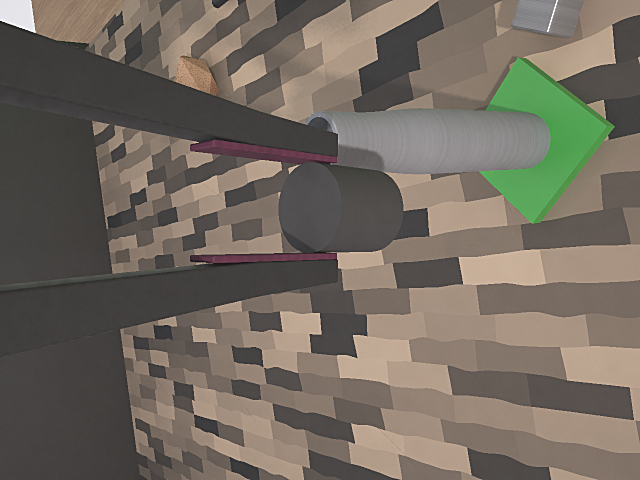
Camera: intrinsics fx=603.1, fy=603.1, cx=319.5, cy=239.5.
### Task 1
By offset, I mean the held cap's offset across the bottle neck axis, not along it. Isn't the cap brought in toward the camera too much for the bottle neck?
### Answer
Yes

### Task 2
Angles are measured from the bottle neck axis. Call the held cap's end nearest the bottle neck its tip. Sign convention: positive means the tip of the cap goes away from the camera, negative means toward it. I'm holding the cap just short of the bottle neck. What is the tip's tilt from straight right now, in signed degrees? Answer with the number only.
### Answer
7

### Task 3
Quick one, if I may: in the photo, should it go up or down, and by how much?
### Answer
Up, 23 mm

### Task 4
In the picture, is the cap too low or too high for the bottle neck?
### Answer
It's too low in the picture.

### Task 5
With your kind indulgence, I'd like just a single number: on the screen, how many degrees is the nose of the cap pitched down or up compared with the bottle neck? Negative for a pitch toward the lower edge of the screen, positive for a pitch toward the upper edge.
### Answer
-6°
